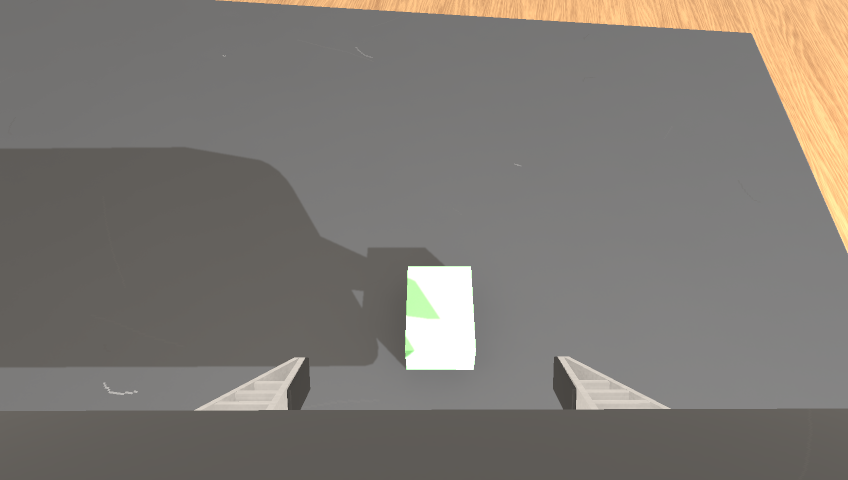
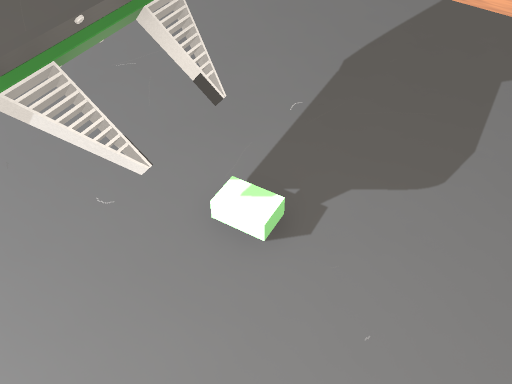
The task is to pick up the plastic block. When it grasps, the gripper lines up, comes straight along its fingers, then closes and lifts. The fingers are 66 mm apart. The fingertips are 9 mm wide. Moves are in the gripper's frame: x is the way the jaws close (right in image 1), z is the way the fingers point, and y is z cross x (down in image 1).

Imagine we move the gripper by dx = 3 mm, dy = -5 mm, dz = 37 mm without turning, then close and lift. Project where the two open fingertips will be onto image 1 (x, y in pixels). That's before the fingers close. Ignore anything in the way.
(340, 314) and (537, 313)

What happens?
The fingers miss it, and close on air.
